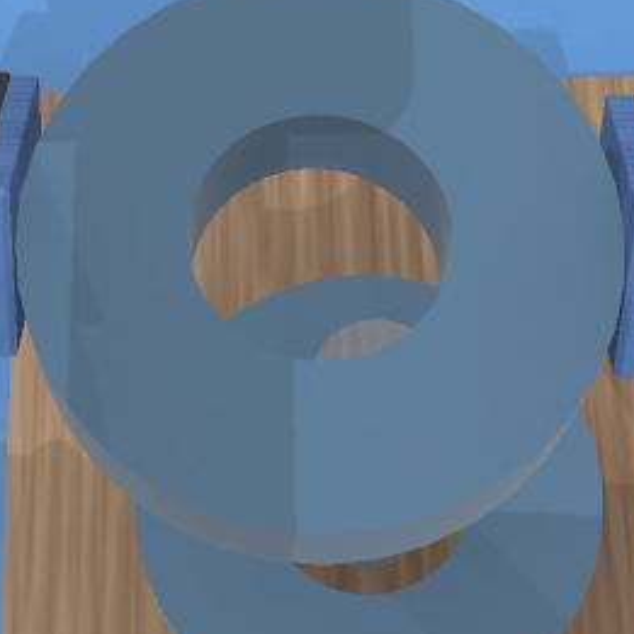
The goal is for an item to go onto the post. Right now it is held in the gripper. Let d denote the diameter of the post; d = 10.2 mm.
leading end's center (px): (315, 282)
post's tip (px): (377, 381)
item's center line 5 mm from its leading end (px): (317, 258)
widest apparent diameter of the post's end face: 132 px
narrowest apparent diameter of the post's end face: 124 px
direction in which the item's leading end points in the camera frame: [0.00, 0.38, 0.93]
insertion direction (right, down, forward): [0.04, 0.38, 0.92]
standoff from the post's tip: 3.6 mm
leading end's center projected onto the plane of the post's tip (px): (315, 298)
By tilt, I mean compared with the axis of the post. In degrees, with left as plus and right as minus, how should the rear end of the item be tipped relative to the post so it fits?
+2°
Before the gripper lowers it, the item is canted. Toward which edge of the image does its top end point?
Right
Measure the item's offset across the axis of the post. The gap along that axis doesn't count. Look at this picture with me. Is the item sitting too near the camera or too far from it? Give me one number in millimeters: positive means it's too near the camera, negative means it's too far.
-6.6 mm
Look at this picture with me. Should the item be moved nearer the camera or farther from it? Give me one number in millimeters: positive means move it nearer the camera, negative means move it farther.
+6.6 mm
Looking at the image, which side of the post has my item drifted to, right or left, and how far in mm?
Left, 5.1 mm
